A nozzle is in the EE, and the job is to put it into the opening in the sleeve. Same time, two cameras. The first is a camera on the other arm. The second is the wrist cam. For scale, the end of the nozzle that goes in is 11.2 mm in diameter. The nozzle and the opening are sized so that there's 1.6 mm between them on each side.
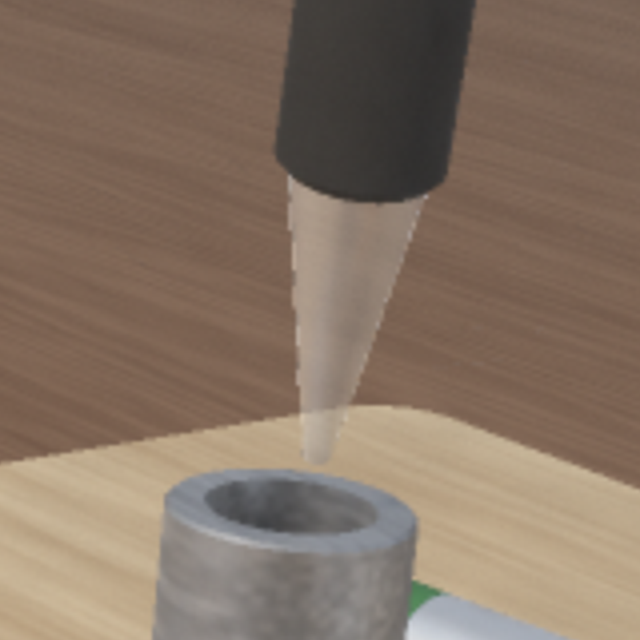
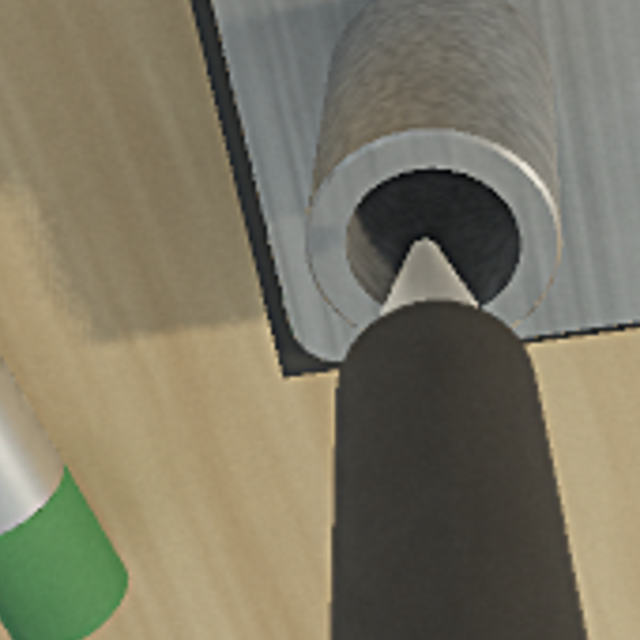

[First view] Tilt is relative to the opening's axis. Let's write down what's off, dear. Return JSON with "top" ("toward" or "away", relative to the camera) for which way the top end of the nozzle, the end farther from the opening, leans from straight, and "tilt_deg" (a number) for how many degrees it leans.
{"top": "toward", "tilt_deg": 12}

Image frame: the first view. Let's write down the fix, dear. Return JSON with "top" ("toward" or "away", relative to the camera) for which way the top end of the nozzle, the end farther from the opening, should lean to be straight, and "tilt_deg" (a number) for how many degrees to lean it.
{"top": "away", "tilt_deg": 12}

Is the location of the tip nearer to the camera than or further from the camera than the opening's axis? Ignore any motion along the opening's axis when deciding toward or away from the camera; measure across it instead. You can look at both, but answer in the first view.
nearer

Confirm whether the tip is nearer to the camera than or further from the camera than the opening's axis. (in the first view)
nearer

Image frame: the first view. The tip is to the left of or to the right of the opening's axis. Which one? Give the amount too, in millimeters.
1.6 mm right

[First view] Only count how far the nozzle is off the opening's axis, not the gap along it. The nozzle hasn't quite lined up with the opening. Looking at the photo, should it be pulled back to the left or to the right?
It should be pulled back to the left.

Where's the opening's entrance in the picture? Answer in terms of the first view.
[291, 506]

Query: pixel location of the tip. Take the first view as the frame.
[316, 457]

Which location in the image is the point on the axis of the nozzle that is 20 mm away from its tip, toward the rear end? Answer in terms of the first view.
[349, 238]

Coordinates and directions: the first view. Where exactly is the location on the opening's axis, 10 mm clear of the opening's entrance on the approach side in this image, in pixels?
[303, 391]

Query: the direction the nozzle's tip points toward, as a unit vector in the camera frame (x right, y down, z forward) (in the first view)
[-0.12, 0.86, 0.50]

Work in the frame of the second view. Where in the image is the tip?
[424, 252]

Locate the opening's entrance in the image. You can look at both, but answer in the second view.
[433, 245]

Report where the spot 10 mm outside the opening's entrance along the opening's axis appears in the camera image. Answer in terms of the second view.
[429, 313]

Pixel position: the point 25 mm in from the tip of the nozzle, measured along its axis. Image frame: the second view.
[435, 383]

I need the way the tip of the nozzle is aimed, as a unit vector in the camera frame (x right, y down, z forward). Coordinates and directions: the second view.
[-0.06, -0.21, 0.98]

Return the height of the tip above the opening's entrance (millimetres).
5.0

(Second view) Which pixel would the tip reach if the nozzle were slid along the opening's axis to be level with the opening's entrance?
[426, 220]

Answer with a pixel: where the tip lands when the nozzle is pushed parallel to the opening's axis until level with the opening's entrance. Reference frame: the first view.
[310, 515]

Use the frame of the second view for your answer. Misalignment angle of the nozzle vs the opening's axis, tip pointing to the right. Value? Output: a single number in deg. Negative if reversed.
-3

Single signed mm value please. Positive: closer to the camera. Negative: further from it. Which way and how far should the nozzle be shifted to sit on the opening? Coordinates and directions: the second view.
-2.4

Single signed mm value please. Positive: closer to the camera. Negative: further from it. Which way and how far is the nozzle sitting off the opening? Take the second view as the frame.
2.4

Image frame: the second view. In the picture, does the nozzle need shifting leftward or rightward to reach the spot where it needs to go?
It needs shifting rightward.

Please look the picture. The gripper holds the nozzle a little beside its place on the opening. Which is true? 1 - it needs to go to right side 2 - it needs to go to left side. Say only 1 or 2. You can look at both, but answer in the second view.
1
